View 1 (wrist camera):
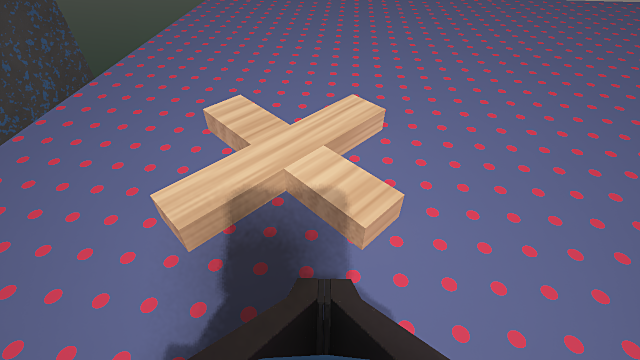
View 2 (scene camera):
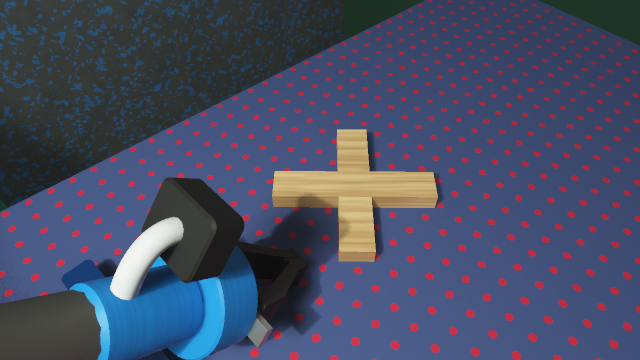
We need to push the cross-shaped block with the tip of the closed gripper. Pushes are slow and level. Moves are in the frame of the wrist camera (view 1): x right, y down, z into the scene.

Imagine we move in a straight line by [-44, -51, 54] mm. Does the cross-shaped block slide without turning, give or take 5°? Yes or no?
No
